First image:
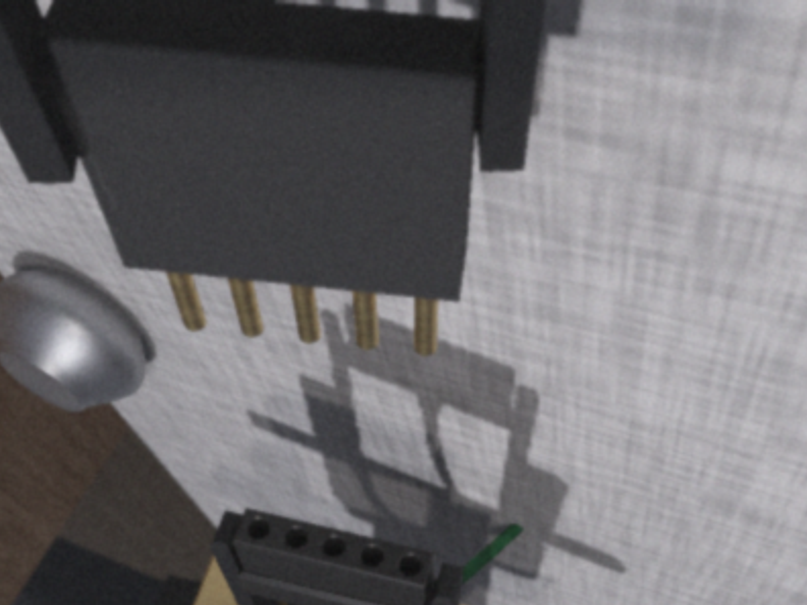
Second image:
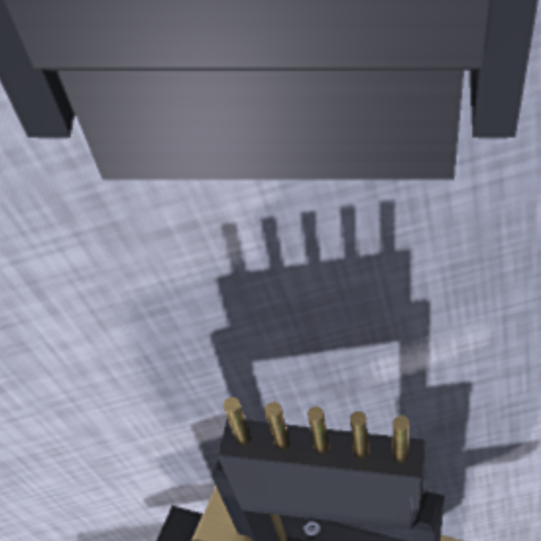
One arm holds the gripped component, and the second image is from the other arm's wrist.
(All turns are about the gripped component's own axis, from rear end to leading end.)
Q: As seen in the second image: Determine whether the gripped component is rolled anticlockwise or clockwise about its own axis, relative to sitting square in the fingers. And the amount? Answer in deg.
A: anticlockwise, 9°

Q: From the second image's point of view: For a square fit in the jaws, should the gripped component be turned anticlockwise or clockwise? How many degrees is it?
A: clockwise, 9°

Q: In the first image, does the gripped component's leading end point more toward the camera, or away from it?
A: away
